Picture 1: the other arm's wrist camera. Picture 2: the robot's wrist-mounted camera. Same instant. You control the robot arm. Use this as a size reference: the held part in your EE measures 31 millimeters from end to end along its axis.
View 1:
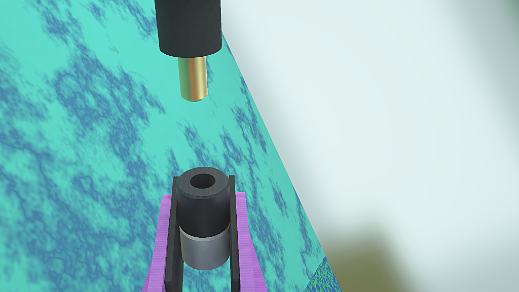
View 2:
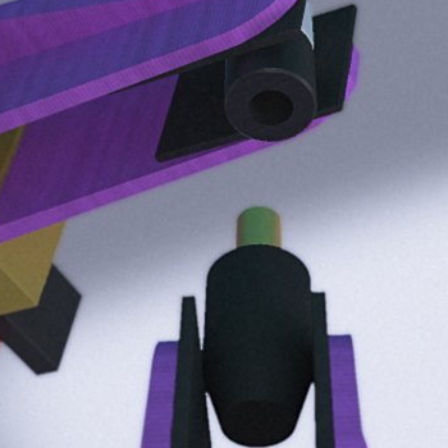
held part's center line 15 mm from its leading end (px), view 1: (189, 26)
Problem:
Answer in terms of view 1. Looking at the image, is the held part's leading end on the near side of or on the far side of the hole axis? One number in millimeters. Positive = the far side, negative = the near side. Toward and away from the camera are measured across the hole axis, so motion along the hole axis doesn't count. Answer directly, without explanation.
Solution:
-1.4
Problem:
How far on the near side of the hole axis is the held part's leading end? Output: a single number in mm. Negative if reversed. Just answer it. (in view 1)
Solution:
1.4
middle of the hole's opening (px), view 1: (202, 181)
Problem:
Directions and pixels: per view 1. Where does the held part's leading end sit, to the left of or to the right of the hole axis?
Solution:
left
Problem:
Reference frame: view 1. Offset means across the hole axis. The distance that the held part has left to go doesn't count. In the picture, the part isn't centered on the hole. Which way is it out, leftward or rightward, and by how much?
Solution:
Leftward, 0.9 mm
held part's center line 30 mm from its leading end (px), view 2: (258, 414)
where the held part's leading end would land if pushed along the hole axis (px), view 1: (199, 184)
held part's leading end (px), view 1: (194, 97)
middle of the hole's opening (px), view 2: (270, 107)
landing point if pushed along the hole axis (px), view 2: (258, 106)
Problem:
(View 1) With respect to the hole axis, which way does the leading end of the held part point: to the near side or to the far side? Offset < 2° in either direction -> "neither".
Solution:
neither
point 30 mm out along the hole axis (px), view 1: (197, 59)
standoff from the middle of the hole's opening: 22.3 mm
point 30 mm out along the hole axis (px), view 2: (273, 264)
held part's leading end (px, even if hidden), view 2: (258, 218)
